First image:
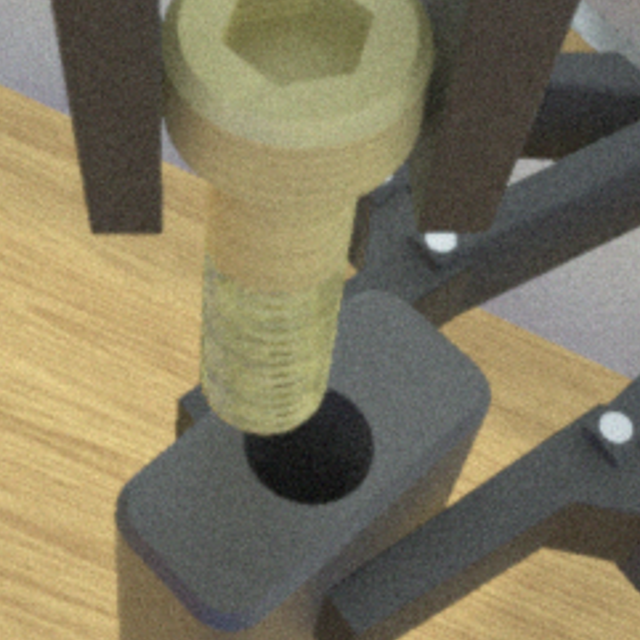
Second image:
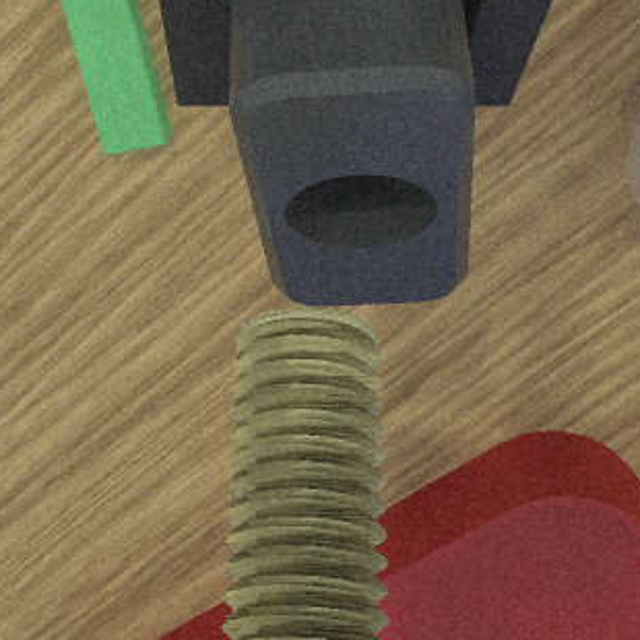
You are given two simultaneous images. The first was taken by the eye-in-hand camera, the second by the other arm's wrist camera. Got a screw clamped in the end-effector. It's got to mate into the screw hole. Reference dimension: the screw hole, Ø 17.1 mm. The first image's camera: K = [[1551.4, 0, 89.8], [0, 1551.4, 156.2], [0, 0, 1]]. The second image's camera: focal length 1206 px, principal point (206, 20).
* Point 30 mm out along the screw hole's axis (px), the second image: (378, 487)
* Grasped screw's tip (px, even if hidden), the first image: (262, 379)

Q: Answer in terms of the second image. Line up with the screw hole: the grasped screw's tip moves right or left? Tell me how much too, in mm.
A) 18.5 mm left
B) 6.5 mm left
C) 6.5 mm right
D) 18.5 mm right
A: C

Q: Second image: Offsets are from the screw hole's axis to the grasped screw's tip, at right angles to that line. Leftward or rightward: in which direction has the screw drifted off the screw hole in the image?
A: Leftward
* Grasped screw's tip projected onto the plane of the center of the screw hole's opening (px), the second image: (304, 229)
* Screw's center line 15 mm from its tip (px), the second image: (306, 475)
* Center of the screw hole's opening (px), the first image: (308, 443)
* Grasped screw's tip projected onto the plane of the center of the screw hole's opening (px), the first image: (256, 422)
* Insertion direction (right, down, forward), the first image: [0.02, 0.56, 0.83]
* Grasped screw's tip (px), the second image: (307, 334)
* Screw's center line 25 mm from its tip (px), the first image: (273, 273)
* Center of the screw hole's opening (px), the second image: (360, 213)

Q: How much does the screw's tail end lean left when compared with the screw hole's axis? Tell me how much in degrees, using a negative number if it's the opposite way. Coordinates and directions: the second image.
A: 2

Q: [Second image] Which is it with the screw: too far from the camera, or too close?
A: Too far from the camera, 3.4 mm.

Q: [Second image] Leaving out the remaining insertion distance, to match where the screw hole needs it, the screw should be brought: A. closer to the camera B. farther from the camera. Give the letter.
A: A

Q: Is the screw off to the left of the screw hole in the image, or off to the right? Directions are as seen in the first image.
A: It's off to the left.

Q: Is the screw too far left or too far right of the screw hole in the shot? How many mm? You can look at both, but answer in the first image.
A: Left, 7.2 mm
